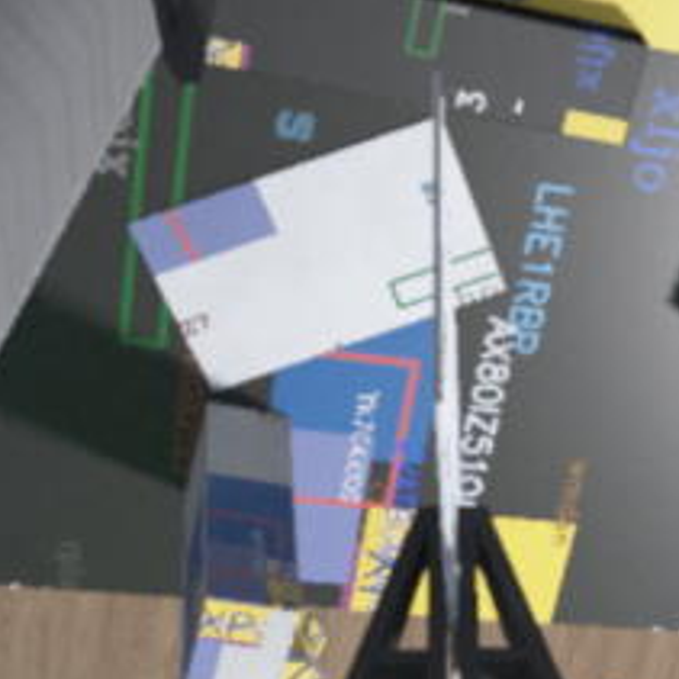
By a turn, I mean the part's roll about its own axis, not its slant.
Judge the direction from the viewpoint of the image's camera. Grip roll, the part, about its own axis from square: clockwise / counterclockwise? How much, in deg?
counterclockwise, 2.5°

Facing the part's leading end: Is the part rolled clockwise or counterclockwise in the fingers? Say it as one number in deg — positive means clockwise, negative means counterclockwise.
2.5
